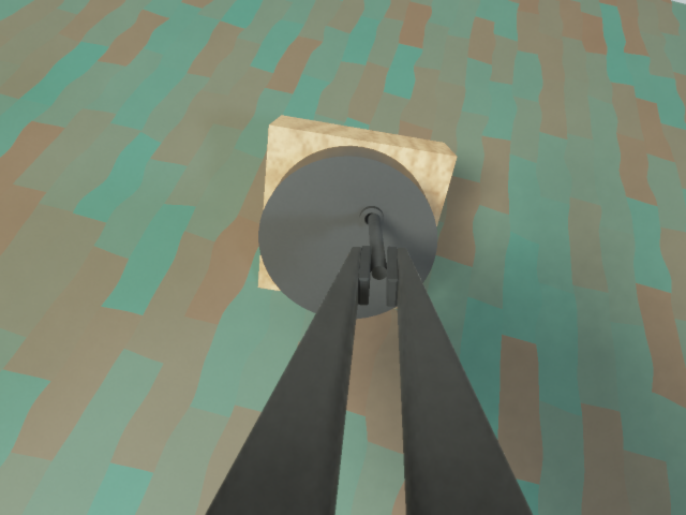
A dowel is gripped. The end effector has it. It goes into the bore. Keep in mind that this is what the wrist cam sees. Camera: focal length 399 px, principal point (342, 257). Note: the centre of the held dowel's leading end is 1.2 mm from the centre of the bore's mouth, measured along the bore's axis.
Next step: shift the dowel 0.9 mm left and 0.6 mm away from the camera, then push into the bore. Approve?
Yes. It's already straight, so go ahead.
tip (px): (374, 219)
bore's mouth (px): (371, 219)
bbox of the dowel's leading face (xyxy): [368, 213, 380, 224]
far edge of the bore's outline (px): (372, 225)
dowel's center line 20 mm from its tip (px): (376, 245)
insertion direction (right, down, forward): [0.04, -0.45, 0.89]
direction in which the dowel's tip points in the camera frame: [0.03, -0.47, 0.88]
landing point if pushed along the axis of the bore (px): (374, 217)
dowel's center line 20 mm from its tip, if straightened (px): (376, 244)
